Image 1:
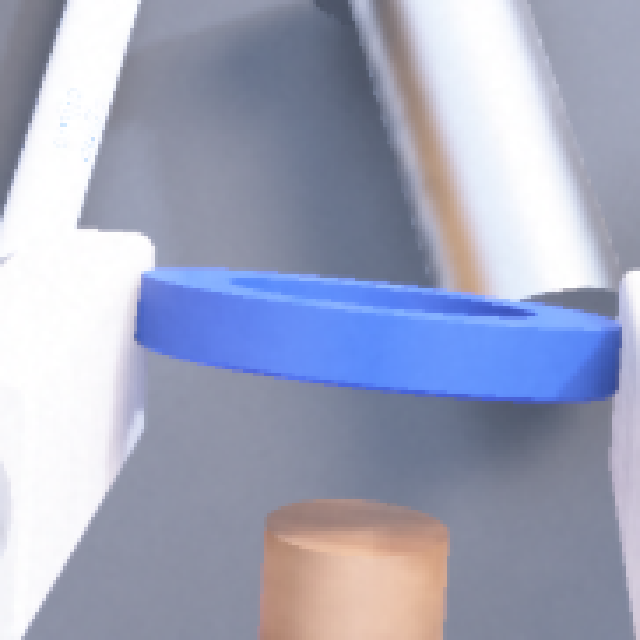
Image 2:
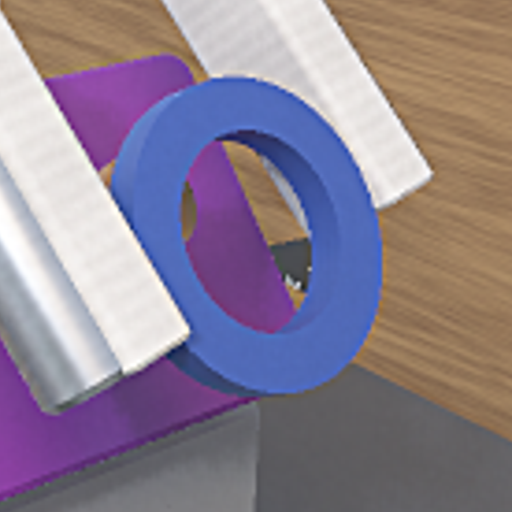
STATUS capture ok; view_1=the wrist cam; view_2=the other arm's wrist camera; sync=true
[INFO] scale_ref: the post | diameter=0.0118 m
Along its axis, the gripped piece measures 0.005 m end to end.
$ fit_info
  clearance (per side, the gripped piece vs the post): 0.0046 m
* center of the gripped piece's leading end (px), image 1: (374, 365)
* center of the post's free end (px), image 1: (356, 526)
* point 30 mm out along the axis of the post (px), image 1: (382, 58)
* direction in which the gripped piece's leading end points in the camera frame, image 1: [-0.11, 0.98, -0.14]
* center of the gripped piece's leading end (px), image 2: (234, 238)
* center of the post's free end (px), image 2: (152, 199)
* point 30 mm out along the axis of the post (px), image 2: (327, 91)
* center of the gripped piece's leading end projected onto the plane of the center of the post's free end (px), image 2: (188, 263)
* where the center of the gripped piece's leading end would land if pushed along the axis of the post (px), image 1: (367, 491)

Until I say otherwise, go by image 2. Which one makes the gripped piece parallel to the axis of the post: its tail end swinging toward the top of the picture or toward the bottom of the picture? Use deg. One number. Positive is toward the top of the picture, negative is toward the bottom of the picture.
+8

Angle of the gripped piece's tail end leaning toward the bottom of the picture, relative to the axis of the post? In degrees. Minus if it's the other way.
+8

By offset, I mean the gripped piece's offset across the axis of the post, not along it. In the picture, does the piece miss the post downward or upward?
It misses downward in the picture.

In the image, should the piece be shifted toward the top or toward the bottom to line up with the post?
Toward the top

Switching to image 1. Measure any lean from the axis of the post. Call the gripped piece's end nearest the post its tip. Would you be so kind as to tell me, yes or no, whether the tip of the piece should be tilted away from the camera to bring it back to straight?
Yes

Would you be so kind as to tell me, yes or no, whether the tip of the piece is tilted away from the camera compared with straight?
No
